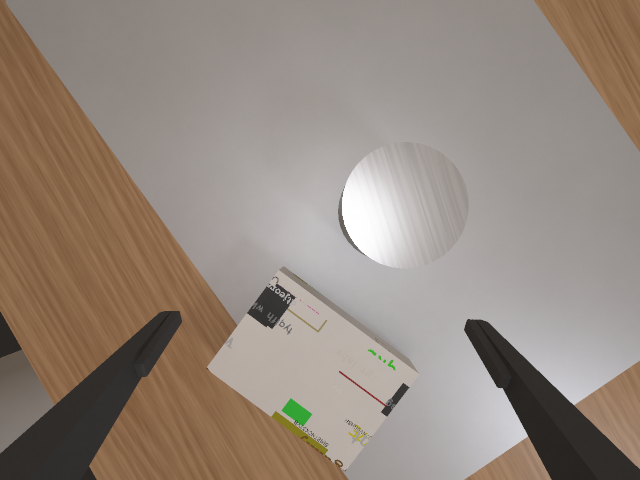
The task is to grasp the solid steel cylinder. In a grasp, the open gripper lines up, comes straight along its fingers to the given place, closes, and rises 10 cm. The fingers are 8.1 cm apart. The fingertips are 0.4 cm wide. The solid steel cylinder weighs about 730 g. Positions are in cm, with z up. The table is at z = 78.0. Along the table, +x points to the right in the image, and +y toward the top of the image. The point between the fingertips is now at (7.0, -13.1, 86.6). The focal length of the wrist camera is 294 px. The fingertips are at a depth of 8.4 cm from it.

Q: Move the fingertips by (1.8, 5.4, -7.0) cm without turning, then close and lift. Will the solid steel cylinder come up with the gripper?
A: No

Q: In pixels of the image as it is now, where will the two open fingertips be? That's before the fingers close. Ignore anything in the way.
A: (279, 175) and (435, 178)

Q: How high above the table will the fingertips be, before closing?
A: 1.6 cm

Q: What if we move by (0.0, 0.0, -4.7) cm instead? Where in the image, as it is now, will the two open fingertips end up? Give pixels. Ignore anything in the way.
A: (232, 286) and (414, 291)

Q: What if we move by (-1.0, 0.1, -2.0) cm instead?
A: (181, 296) and (409, 302)
